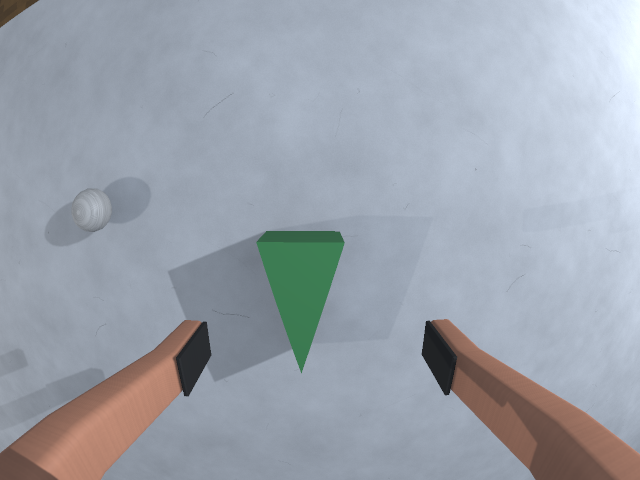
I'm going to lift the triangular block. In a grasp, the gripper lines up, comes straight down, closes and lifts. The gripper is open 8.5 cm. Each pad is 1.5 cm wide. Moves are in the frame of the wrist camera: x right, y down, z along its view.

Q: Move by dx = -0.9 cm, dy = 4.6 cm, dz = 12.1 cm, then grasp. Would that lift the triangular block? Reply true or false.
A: true

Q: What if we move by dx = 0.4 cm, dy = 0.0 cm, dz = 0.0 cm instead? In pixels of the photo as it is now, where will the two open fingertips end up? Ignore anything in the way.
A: (217, 339) and (431, 337)

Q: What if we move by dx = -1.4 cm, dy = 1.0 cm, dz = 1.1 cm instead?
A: (189, 350) and (382, 354)

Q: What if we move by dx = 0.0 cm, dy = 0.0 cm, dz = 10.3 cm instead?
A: (257, 295) and (378, 295)

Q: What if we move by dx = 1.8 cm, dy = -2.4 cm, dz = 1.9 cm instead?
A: (259, 274) and (449, 272)

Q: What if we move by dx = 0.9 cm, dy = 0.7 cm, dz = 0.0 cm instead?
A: (232, 356) and (442, 352)

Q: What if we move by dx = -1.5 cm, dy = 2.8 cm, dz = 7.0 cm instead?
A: (225, 348) and (362, 349)

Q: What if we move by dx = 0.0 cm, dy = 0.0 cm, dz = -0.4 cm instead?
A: (206, 341) and (426, 340)

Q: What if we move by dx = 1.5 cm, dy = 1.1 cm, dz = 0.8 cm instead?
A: (251, 359) and (447, 353)
